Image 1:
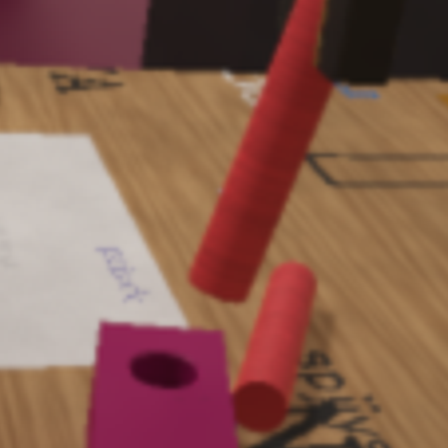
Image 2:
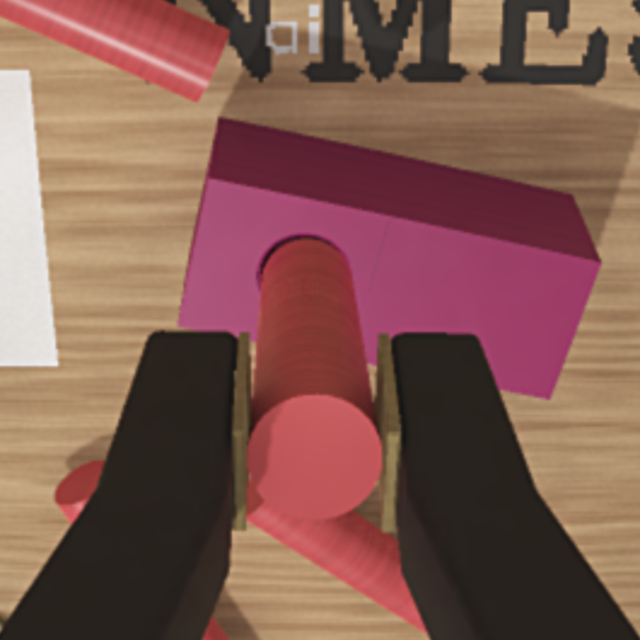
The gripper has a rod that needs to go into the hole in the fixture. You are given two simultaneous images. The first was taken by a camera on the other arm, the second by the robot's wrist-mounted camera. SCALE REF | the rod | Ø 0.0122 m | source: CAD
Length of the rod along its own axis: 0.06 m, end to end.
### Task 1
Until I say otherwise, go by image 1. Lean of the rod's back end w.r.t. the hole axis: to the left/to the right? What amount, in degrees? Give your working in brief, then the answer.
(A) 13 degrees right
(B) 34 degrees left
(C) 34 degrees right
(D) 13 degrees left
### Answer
Leading end at (217, 287)
50 mm back along its center line: (315, 45)
If it were straight, that would be at (255, 35)
The difference has a component of 61.3 px to the right
At about 5.56 px/mm, that's 61.3 / 5.56 = 11.0 mm
Its back end leans asin(11.0 / 50) = 13° that way, so its leading end points to the left
=> A

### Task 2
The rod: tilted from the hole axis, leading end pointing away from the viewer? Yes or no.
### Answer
No

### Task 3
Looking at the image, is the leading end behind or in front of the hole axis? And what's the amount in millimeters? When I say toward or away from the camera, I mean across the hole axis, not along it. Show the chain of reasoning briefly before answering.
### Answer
Image 1: leading end at (217, 287), hole at (164, 368)
Image 2: leading end at (307, 283), hole at (304, 276)
Let g be the gap along the axis, d the offset away from image 1's camera, and s the offset to the right in image 1
s ≈ 7.7 mm
In image 1 it looks 16.0 mm out along the axis: 0.87 g + 0.5 d - 0.01 s = 16.0
In image 2 it looks 0.4 mm across the axis (right is positive): -0.94 d + 0.34 s = 0.4
Solving: g = 17.1 mm, d = 2.4 mm
=> 2.4 mm behind

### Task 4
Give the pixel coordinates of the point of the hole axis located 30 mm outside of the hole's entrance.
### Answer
(184, 224)

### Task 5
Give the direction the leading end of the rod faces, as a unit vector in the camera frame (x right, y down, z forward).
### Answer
[-0.36, 0.92, 0.17]

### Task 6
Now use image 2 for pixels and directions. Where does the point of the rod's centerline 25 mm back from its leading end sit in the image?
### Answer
(309, 340)

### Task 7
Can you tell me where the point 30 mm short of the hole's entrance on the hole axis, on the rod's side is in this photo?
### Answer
(304, 387)

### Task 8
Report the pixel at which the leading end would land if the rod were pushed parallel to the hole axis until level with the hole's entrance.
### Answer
(306, 226)

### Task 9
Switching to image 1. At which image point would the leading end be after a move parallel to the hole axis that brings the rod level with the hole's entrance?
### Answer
(205, 368)

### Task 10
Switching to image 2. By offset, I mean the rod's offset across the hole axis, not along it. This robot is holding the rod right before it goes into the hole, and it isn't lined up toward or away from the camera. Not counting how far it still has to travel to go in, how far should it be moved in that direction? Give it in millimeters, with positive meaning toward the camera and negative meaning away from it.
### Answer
-8.0 mm

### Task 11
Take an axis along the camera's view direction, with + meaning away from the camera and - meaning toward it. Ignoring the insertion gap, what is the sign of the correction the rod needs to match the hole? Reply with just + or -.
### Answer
+
